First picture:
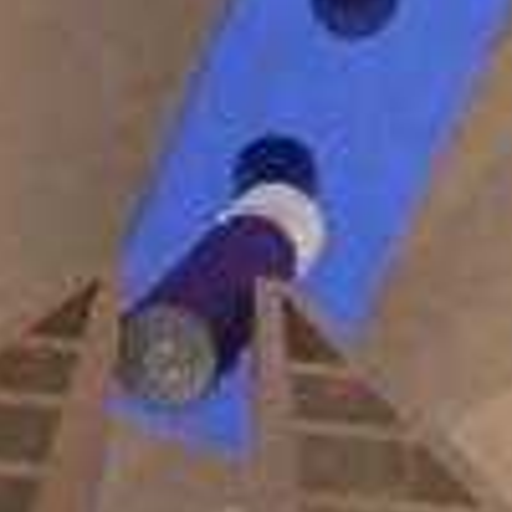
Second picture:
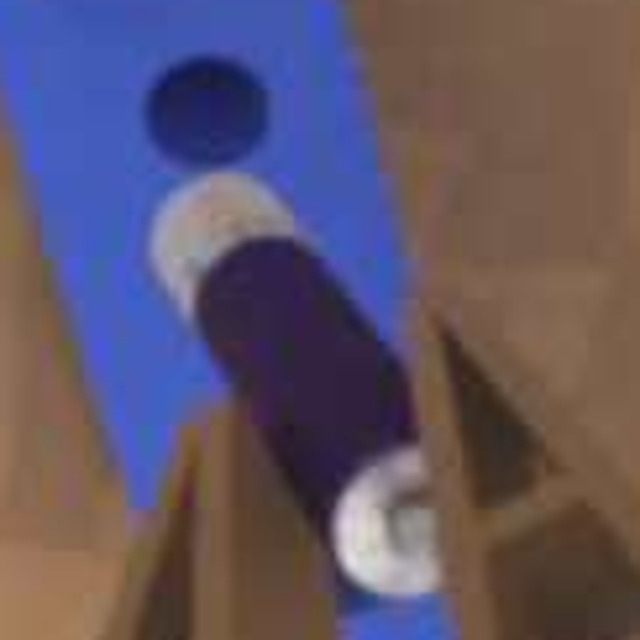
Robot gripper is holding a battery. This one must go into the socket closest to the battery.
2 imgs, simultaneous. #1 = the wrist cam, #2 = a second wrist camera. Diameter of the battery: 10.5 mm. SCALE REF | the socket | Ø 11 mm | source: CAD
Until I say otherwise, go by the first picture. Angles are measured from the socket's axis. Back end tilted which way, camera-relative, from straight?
Toward the camera.
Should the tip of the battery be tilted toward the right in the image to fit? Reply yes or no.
no
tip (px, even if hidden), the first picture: x=278, y=228
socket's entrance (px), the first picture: x=275, y=176
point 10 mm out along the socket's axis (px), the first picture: x=276, y=200
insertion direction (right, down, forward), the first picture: [0.08, -0.27, 0.96]
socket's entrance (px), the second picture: x=207, y=113
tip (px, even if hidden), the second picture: x=217, y=236
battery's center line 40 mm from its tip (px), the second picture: x=391, y=488
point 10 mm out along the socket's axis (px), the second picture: x=212, y=169
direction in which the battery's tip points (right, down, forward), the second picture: [-0.19, -0.24, 0.95]
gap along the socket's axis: 20.8 mm
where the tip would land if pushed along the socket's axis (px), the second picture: x=207, y=113
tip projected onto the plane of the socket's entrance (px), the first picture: x=275, y=177
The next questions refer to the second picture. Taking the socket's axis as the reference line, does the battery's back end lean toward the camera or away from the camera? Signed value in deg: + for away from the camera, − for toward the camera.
-6.3
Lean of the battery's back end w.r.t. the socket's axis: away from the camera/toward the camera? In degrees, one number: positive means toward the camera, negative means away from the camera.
6.3
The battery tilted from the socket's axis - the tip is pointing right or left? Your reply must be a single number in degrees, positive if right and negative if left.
-13.1
